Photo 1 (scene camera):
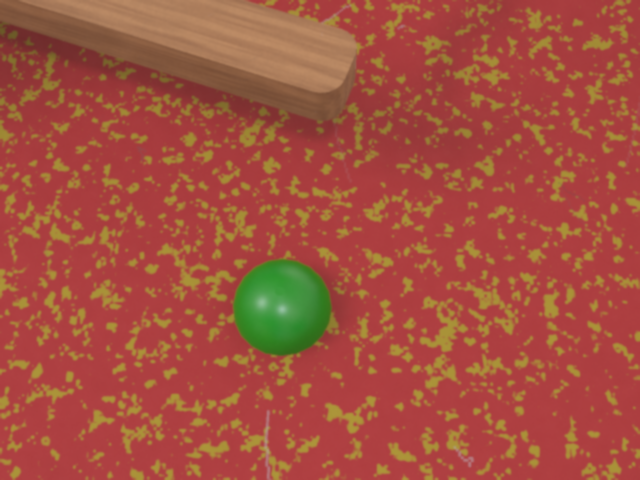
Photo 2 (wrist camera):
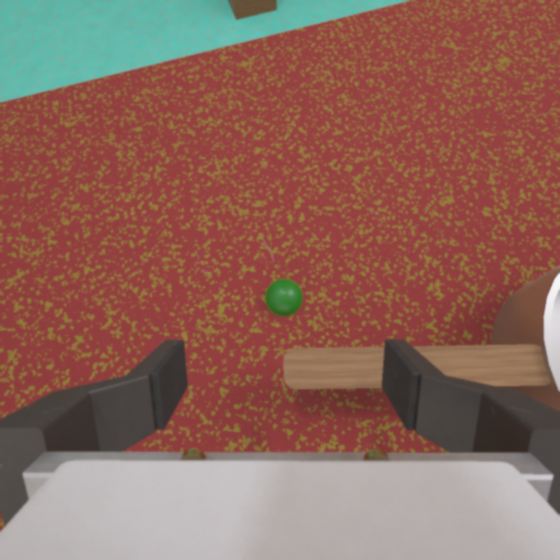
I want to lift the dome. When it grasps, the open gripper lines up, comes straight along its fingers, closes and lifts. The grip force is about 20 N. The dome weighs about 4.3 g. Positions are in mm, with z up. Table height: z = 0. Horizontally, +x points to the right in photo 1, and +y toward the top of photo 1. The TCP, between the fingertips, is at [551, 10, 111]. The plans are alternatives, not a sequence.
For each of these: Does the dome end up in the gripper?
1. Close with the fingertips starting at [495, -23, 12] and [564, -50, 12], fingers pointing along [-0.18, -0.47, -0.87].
No
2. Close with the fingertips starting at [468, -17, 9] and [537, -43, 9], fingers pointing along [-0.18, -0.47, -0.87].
No
